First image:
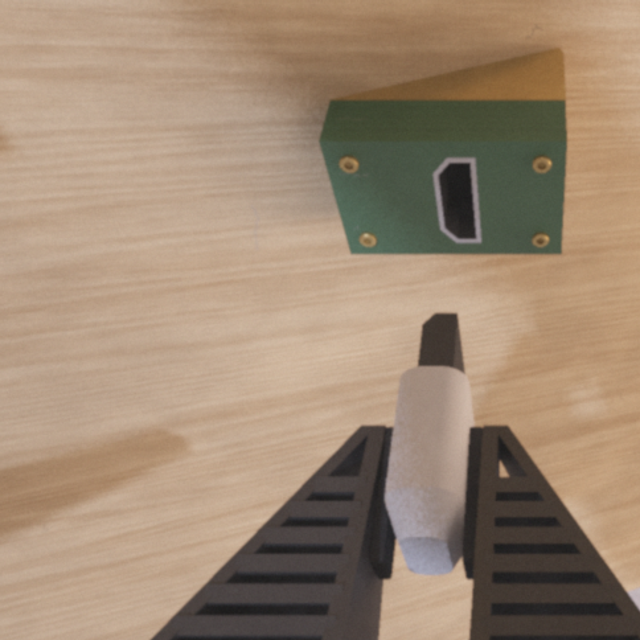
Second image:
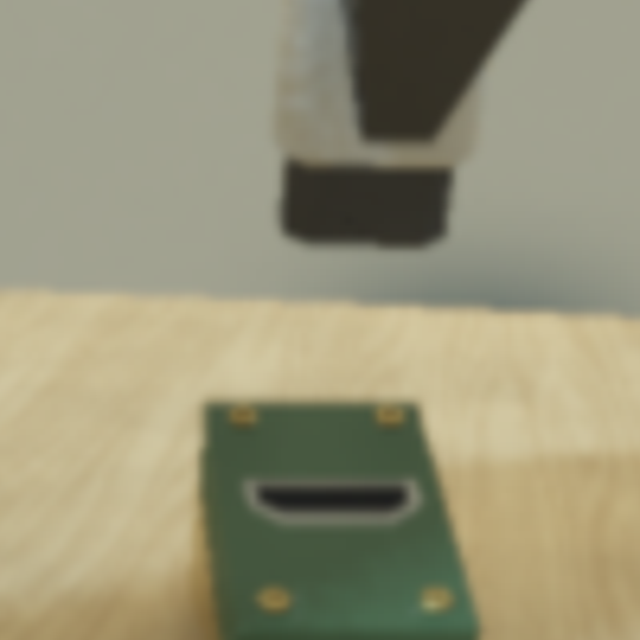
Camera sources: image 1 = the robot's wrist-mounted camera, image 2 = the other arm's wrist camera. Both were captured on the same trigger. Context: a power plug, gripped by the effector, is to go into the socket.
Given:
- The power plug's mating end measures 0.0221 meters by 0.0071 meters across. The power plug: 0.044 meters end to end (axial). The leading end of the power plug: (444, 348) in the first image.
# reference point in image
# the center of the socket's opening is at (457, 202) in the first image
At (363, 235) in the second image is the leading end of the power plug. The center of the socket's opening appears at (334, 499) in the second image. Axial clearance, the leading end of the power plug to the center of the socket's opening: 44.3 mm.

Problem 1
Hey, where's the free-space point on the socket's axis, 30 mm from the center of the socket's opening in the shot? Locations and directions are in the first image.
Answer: (449, 296)
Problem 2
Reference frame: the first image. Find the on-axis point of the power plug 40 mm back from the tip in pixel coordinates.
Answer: (428, 535)
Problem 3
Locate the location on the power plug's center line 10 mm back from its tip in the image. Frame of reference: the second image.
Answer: (371, 169)
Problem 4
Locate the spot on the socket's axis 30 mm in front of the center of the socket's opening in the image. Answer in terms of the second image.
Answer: (355, 325)
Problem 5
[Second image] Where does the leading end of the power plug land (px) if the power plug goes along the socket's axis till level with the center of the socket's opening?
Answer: (332, 499)
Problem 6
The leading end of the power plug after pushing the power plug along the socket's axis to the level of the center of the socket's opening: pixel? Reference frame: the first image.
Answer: (457, 201)
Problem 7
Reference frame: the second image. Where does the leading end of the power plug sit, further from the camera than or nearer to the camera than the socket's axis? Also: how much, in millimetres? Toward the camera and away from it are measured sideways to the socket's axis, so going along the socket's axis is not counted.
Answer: Nearer, 0.1 mm
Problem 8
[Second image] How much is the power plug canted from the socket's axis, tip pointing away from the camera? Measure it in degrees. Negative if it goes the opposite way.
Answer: 0.0
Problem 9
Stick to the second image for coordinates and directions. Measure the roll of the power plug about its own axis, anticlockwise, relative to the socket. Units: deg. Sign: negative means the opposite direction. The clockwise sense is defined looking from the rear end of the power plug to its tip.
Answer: 0.0
